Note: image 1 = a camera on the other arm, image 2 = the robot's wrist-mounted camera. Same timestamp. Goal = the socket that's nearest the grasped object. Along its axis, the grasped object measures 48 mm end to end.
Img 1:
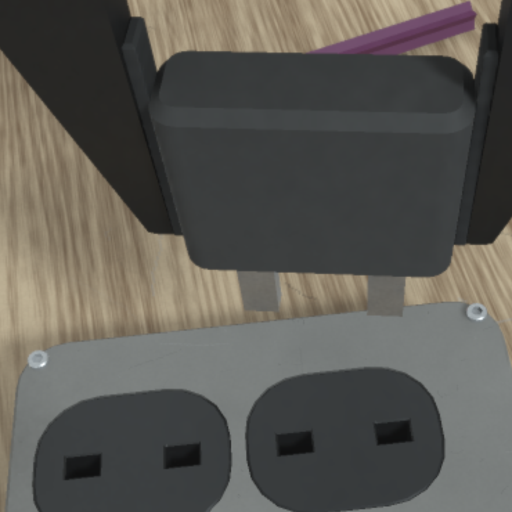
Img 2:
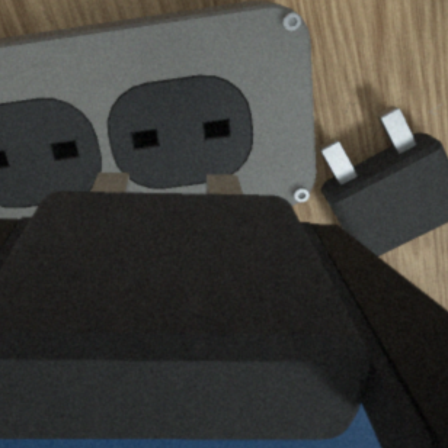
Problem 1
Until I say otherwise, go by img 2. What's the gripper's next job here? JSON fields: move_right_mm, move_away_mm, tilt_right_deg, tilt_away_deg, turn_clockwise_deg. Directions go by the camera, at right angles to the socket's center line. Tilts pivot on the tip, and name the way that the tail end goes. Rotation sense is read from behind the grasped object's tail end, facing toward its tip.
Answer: {"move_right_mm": 3.1, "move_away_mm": 5.2, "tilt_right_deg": 0, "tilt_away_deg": 0, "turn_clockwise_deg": -10}
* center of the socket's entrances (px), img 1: [344, 436]
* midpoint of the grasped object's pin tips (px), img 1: [323, 306]
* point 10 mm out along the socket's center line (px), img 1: [343, 414]
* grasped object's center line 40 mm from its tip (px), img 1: [314, 129]
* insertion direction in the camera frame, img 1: [0.04, 0.47, 0.88]
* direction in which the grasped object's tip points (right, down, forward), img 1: [0.03, 0.48, 0.88]
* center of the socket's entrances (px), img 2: [180, 134]
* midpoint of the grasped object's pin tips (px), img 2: [168, 181]
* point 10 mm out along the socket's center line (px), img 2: [181, 147]
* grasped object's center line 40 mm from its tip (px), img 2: [164, 338]
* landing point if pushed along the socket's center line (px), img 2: [170, 118]
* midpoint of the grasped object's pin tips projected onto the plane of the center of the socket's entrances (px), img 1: [331, 416]
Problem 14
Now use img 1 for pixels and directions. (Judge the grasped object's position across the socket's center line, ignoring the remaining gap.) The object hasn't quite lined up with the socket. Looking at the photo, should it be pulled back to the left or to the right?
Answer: It should be pulled back to the right.
